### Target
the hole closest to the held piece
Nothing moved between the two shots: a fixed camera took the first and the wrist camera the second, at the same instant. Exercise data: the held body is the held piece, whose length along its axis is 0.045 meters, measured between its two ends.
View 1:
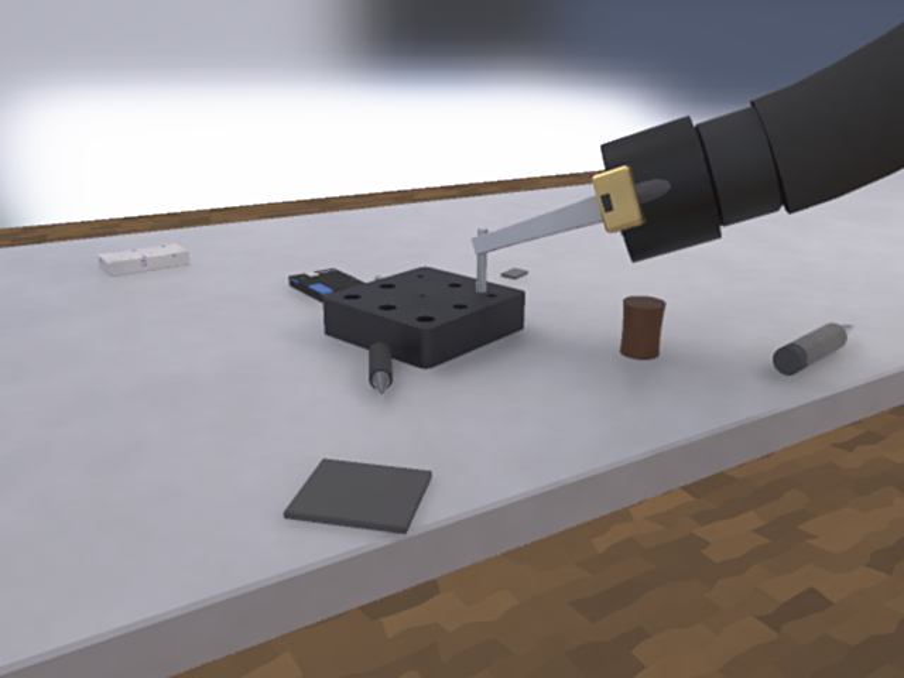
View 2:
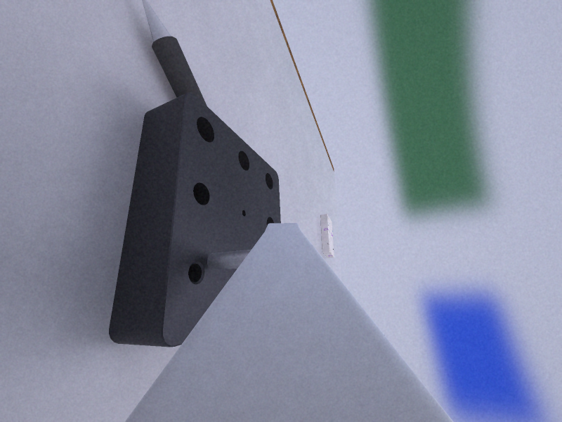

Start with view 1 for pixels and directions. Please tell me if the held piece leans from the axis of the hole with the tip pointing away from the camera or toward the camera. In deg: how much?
toward, 1 degree
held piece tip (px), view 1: (481,291)
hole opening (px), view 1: (491,295)
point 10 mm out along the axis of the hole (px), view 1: (492,281)
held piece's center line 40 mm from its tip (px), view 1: (482,235)
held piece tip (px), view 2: (212,261)
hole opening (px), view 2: (196,272)
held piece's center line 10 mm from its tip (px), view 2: (232,260)
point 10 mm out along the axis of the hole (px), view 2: (216,270)
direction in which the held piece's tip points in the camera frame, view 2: [-0.92, 0.15, 0.37]
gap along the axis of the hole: 2.8 mm
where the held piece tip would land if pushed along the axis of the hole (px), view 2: (207,262)
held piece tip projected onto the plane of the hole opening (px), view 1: (481,294)
